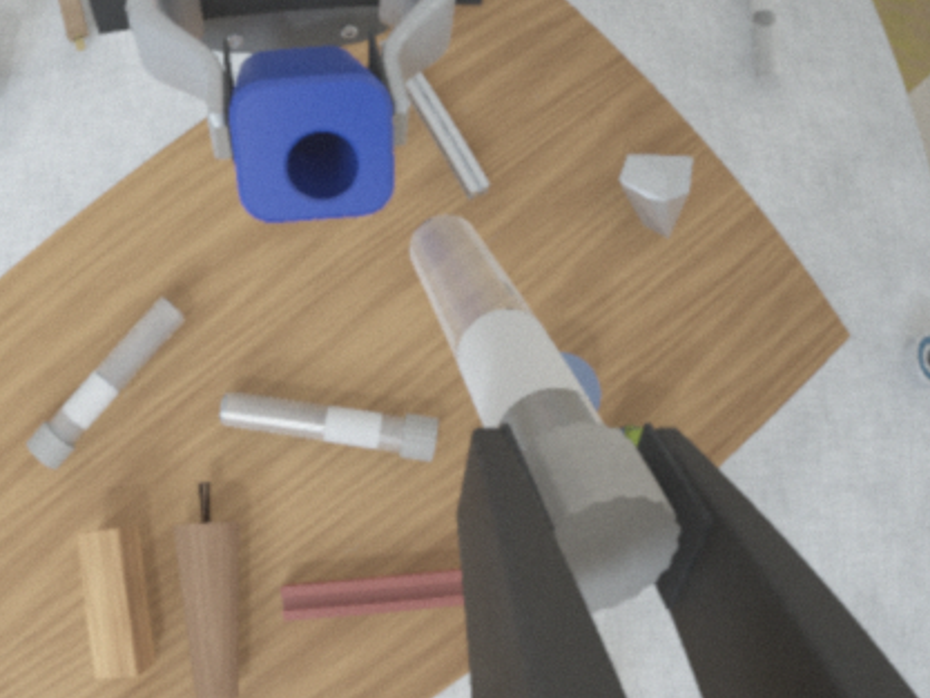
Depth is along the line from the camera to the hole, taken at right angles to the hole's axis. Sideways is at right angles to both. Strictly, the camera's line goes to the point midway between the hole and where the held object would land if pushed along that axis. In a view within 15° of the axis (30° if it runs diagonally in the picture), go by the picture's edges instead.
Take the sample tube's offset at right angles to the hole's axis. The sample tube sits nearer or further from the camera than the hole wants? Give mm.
Further, 24.1 mm.

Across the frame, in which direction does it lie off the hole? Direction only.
right
